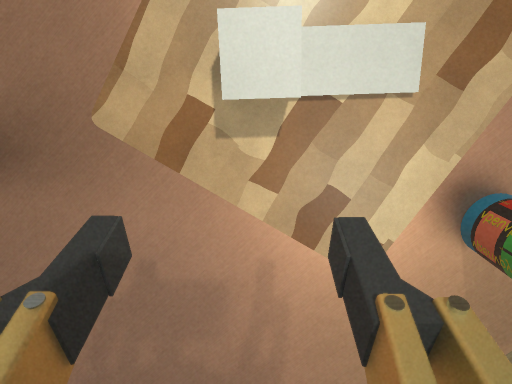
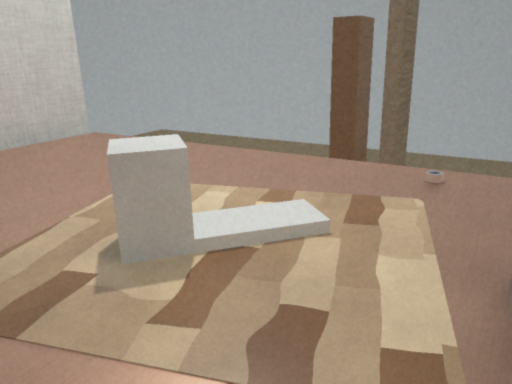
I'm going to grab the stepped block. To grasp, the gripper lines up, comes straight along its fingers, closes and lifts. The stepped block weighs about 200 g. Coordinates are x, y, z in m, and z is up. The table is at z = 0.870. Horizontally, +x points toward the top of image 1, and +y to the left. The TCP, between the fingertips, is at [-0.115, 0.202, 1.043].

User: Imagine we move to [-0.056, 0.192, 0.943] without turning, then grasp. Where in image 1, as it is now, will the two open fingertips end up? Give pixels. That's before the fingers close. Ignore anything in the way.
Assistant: [197, 75] and [318, 76]

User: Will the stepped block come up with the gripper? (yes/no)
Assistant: yes
